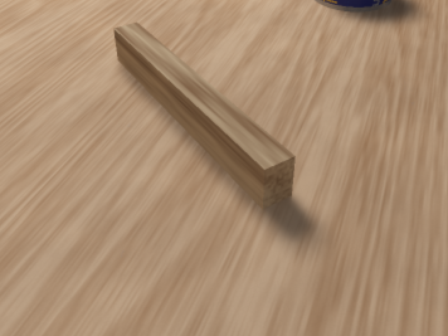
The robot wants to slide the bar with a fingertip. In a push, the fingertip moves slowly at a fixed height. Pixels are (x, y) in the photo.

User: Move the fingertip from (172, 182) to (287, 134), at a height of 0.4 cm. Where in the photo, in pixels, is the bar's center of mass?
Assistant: (188, 98)

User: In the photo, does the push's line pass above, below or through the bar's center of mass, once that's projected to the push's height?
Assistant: Below it

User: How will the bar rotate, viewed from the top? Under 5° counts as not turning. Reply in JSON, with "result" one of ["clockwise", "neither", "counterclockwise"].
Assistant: {"result": "counterclockwise"}
